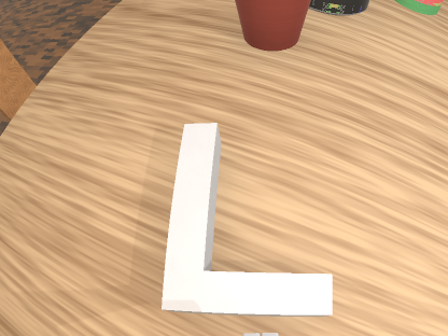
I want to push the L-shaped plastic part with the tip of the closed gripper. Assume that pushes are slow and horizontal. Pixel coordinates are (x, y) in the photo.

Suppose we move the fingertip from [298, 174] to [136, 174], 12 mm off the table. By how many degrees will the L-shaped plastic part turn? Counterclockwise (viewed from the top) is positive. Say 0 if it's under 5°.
44
